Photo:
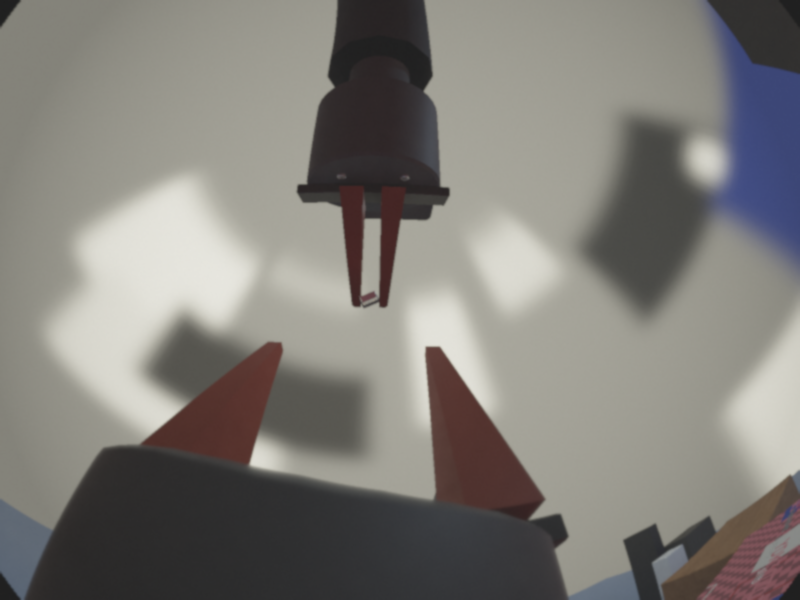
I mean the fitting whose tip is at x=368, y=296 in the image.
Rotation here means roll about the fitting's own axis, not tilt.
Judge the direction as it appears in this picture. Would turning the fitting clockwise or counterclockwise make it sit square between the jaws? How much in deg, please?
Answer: 24° clockwise

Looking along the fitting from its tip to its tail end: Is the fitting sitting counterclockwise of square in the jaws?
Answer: Yes

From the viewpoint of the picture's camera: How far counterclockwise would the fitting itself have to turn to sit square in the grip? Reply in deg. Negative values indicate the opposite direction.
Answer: -24
